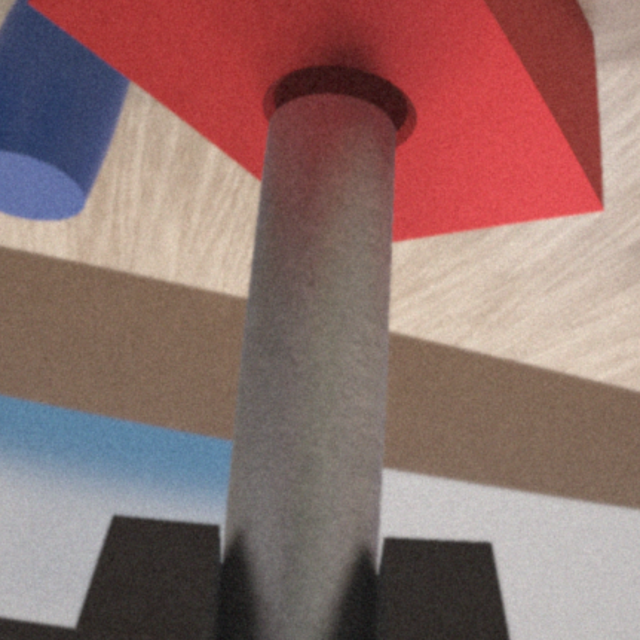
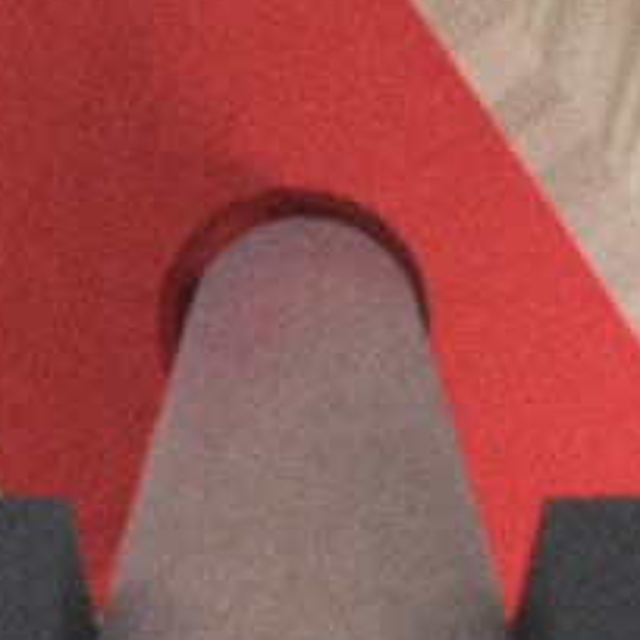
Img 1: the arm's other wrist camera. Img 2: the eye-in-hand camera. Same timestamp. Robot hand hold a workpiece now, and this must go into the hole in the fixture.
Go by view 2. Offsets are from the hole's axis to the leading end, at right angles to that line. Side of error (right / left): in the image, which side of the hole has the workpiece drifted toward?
Right
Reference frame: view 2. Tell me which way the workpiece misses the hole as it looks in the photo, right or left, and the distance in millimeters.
Right, 0.7 millimeters
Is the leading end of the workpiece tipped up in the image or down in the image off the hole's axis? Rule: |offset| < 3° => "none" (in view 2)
none
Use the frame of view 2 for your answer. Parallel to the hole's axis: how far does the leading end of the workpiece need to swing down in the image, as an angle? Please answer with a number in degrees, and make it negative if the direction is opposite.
1
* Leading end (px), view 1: (331, 133)
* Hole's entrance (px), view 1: (339, 114)
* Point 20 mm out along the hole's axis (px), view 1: (323, 225)
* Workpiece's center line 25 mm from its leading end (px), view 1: (320, 278)
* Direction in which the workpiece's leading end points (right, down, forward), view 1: [0.06, -0.95, 0.30]
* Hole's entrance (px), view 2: (293, 324)
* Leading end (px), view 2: (304, 331)
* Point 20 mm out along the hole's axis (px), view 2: (306, 378)
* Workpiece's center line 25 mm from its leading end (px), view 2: (304, 411)
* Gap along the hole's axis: 3.6 mm
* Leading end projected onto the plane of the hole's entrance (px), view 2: (302, 322)
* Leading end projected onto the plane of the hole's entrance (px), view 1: (334, 114)
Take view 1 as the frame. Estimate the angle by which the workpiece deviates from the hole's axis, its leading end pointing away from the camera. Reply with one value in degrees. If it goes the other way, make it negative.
1
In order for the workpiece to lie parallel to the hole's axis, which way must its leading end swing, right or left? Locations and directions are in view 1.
Right
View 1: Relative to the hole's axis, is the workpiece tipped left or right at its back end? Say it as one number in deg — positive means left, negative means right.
-3
